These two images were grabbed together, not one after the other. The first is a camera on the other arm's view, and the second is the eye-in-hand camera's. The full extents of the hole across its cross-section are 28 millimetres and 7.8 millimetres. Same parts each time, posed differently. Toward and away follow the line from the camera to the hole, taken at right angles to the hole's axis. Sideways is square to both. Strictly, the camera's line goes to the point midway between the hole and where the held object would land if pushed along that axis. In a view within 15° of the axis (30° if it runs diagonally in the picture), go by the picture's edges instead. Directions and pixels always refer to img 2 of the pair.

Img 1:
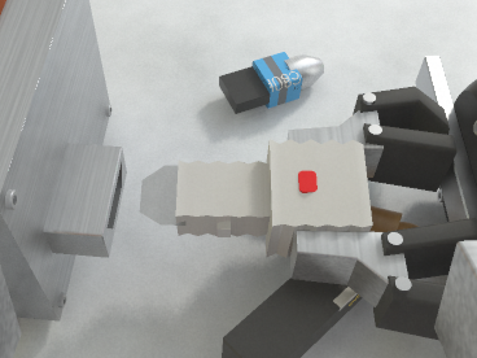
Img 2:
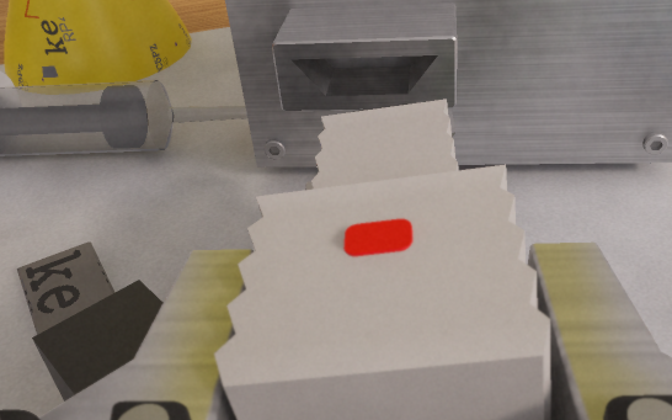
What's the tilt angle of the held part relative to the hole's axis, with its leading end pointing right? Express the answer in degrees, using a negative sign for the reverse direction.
-4.1
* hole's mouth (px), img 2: [365, 76]
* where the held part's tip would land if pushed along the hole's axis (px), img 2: [391, 94]

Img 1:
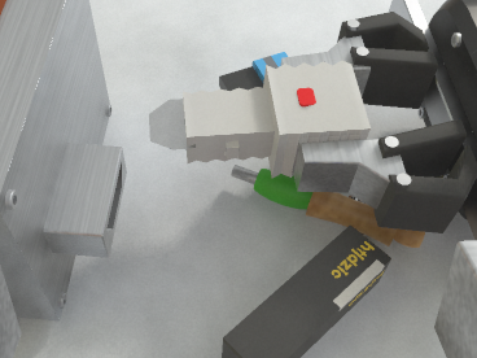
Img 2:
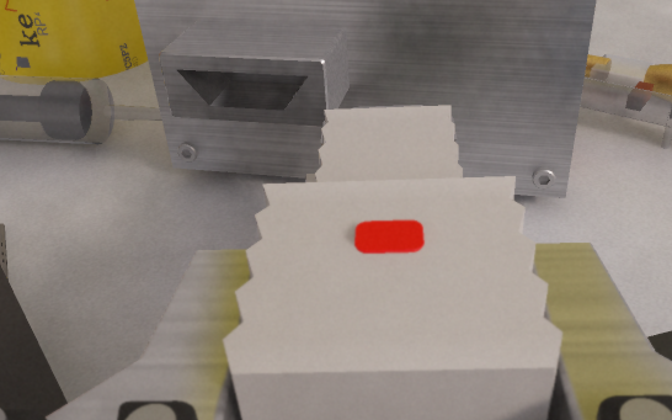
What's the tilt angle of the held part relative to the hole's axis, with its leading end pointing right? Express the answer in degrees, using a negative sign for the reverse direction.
-9.2
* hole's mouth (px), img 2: [243, 90]
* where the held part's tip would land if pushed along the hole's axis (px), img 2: [394, 97]

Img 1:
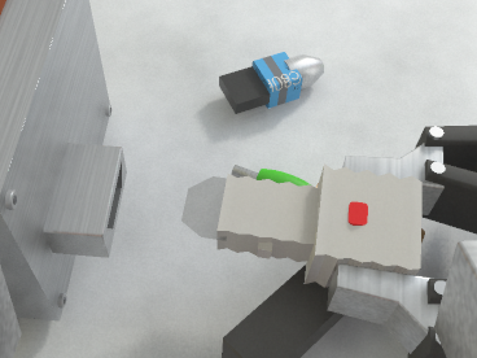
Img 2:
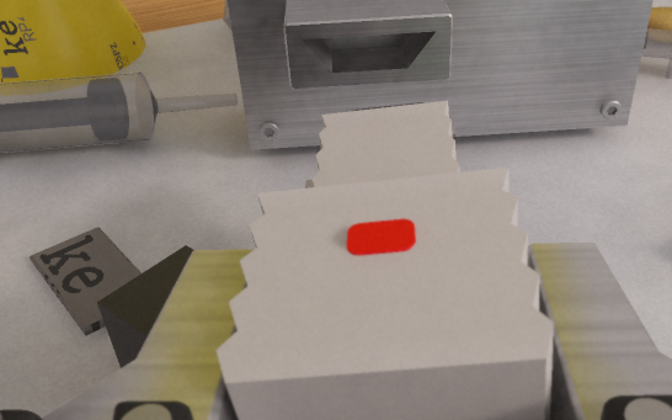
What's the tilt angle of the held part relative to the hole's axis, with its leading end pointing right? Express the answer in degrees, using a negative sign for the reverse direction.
4.4
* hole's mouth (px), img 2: [369, 53]
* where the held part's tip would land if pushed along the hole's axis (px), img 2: [379, 64]

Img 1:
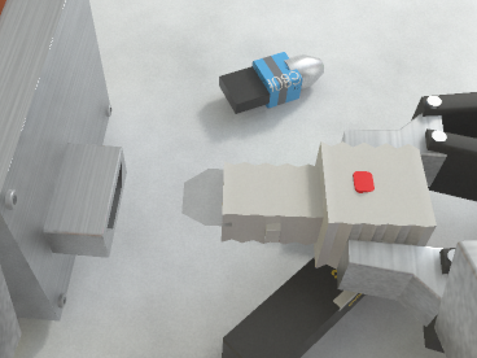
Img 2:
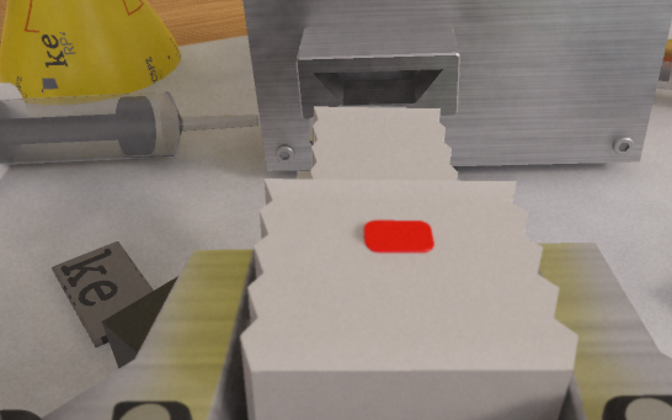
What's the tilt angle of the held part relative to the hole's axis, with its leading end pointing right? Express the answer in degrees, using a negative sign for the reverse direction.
-3.2
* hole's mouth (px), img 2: [378, 87]
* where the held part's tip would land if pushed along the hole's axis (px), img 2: [373, 64]

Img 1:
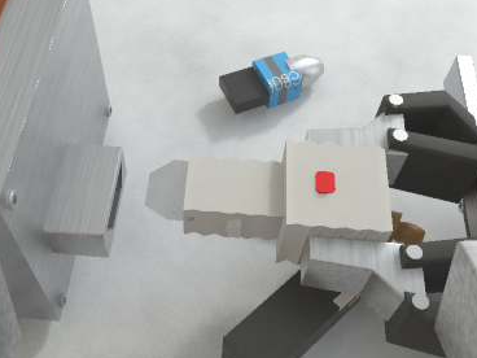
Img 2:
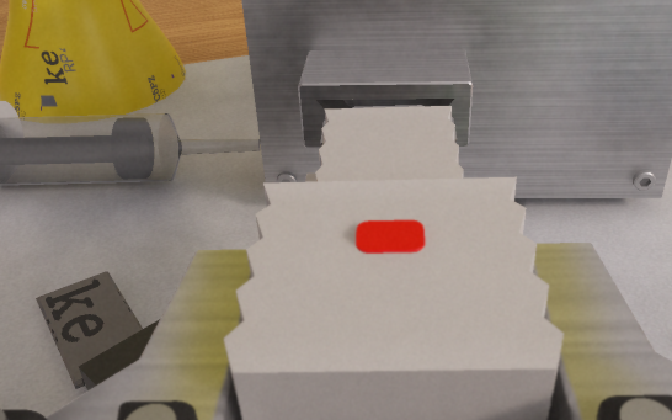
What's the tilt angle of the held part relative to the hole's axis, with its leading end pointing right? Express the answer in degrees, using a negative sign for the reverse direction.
-1.4
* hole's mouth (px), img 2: [385, 116]
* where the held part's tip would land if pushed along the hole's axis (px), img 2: [388, 88]
